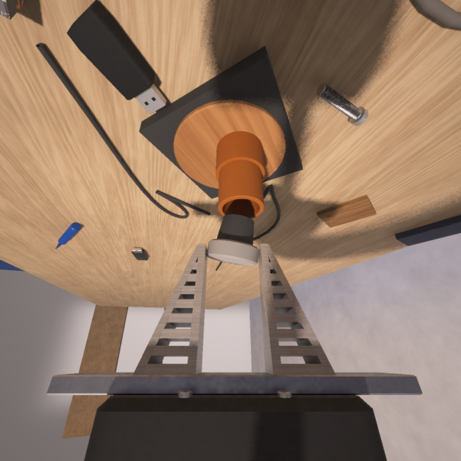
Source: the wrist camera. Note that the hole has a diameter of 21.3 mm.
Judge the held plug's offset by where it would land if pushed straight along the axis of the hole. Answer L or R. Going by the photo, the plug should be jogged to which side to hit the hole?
R
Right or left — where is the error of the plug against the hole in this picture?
Left
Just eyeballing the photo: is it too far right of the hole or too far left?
It's too far left.
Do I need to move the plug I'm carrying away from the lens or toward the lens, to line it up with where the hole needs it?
I need to move it toward the lens.
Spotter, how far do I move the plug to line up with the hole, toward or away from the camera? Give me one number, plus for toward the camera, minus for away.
+5.4 mm
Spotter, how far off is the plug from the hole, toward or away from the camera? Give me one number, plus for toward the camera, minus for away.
-5.4 mm
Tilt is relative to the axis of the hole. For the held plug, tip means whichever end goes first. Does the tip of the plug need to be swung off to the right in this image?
No.
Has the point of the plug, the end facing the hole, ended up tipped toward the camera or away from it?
Toward the camera
